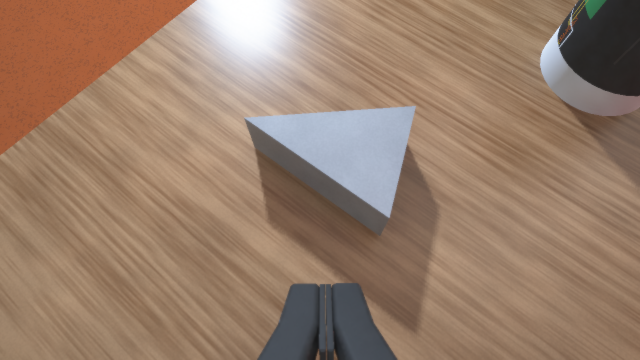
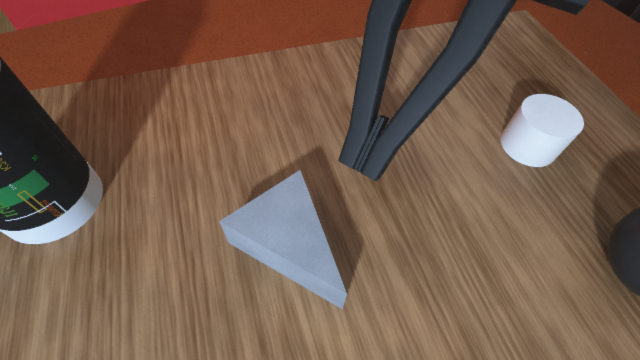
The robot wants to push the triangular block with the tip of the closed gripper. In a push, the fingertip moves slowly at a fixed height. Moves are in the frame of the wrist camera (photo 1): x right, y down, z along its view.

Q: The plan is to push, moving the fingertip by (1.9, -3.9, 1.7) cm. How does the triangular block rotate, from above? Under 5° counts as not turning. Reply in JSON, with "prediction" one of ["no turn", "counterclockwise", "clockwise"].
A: {"prediction": "counterclockwise"}
